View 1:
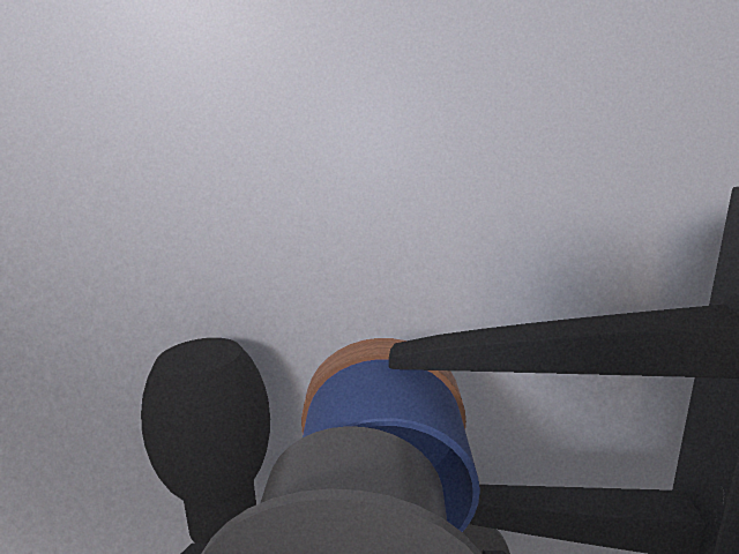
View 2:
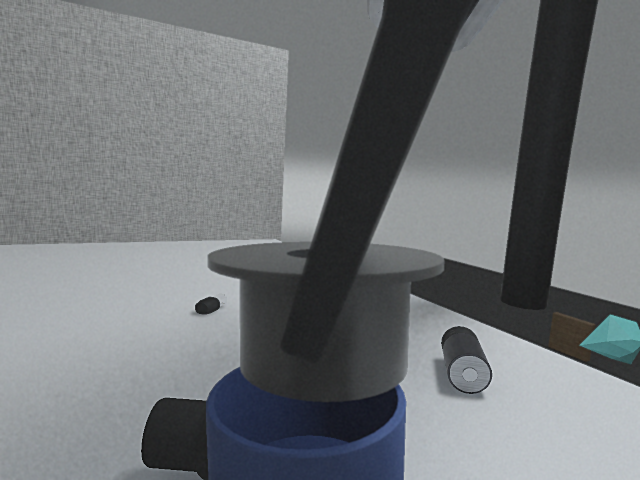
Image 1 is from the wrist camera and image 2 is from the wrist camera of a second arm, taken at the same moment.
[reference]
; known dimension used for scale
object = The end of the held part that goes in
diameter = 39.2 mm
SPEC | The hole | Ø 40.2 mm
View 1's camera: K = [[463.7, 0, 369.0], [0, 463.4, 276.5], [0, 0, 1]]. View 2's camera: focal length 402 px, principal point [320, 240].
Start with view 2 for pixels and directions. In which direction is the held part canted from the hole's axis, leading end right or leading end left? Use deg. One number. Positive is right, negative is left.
-0.7
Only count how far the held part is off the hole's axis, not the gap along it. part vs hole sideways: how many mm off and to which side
3.9 mm, right
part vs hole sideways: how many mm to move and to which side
3.9 mm, left
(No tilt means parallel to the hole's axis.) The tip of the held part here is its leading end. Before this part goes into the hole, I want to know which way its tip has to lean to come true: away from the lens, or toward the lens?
Away from the lens
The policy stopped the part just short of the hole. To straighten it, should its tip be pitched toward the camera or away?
Its tip should be pitched away from the camera.
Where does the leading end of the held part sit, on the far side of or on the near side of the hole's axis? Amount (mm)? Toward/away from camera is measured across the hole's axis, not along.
Far side, 6.7 mm
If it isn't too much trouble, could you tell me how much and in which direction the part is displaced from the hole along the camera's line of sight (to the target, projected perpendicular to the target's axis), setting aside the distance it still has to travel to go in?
6.7 mm away from the camera
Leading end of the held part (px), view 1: [354, 499]
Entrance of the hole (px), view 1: [385, 497]
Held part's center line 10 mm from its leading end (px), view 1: [351, 539]
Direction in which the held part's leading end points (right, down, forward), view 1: [0.04, -0.34, 0.94]
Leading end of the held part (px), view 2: [323, 360]
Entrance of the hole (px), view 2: [306, 391]
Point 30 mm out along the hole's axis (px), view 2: [306, 258]
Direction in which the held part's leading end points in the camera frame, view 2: [-0.01, 0.99, 0.10]
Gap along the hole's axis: 4.1 mm
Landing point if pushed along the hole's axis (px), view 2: [323, 376]
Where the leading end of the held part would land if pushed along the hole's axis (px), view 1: [355, 485]
